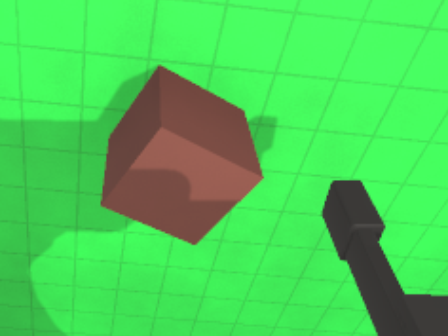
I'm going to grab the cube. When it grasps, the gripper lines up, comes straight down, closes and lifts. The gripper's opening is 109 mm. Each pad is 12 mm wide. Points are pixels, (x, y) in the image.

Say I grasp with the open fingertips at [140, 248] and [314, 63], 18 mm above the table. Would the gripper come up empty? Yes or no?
No
